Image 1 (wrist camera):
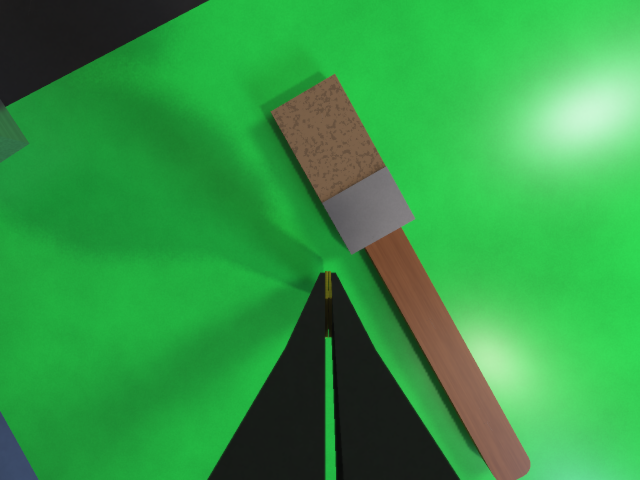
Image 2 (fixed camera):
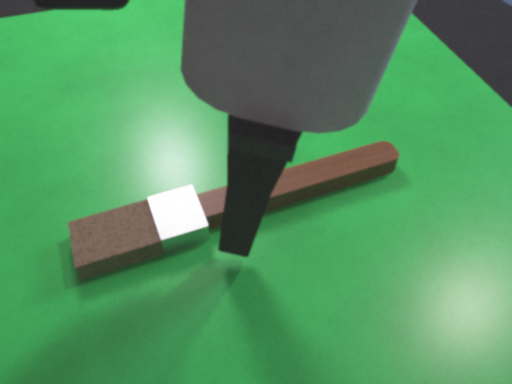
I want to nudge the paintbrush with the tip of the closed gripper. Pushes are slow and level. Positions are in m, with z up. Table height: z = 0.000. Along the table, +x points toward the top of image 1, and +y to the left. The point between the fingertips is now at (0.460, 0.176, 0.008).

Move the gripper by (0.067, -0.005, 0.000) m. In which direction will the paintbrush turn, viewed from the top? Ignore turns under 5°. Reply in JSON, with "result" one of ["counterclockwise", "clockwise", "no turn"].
{"result": "clockwise"}
